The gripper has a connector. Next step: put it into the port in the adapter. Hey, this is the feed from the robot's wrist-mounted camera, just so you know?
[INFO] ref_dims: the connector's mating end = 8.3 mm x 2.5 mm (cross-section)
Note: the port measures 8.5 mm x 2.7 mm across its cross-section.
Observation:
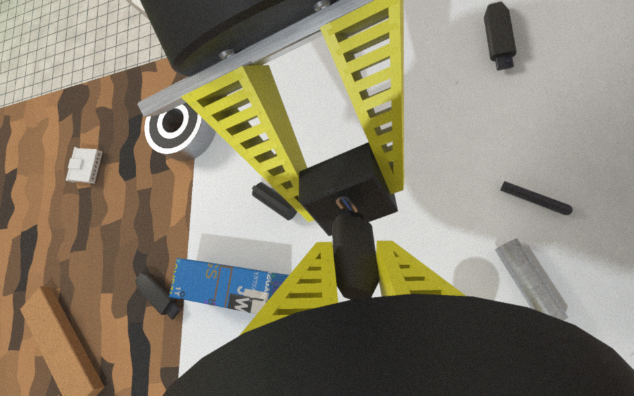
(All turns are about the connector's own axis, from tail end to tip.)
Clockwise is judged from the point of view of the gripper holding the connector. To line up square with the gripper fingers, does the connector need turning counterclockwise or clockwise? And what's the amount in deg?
22° counterclockwise
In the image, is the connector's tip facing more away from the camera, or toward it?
Away
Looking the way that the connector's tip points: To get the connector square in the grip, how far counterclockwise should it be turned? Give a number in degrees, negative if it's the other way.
+22
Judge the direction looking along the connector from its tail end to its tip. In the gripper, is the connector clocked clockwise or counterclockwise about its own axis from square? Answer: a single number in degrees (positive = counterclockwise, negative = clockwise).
-22
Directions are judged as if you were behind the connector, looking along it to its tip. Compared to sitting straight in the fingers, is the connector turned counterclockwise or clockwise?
Clockwise
